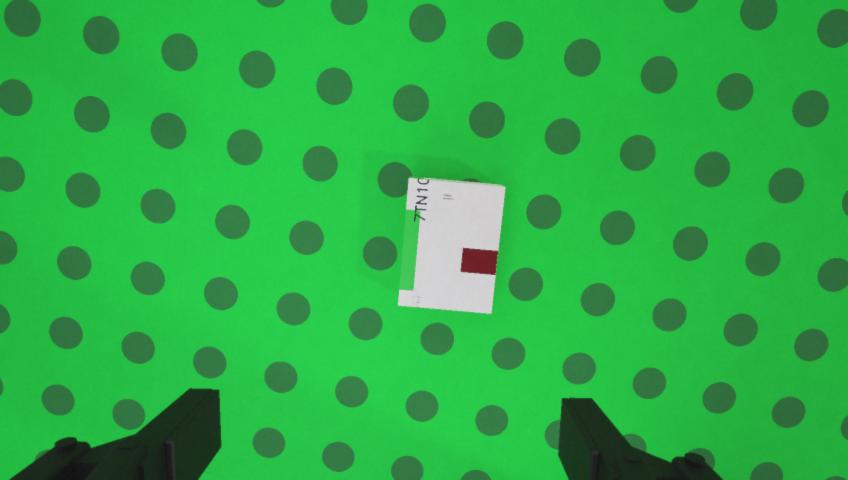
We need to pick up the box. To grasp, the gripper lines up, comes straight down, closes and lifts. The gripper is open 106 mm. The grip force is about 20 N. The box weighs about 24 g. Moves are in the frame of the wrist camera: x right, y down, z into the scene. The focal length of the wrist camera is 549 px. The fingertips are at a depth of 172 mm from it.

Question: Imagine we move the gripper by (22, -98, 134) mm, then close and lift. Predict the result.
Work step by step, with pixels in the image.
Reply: Open fingertips: (348, 163) and (538, 168)
Their height above the table: 16 mm
Way in: clear.
The fingers overlap it by 10 mm from their tips.
They only catch its edge, so the first finger pushes it aside.
Answer: A finger catches its edge, and pushes it aside.
